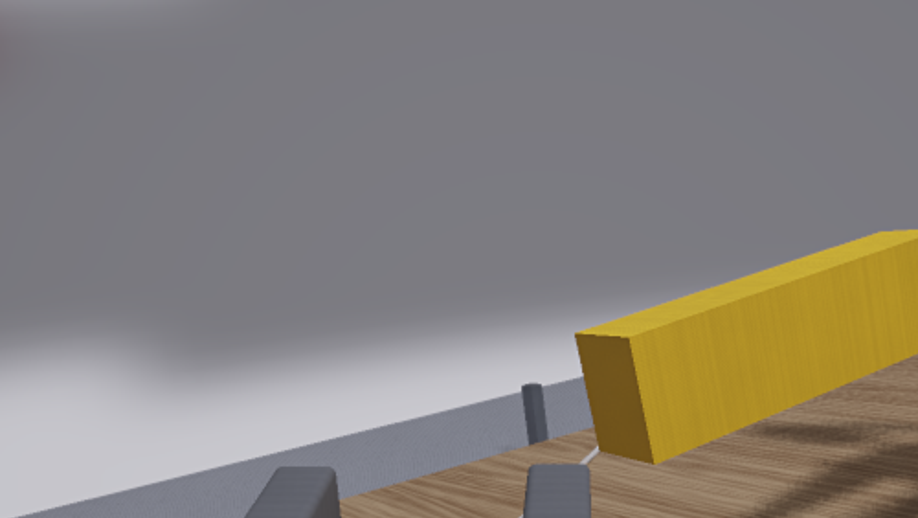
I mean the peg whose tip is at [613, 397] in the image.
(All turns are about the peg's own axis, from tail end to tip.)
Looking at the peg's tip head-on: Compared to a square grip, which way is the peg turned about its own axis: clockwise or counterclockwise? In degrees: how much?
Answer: clockwise, 7.3°
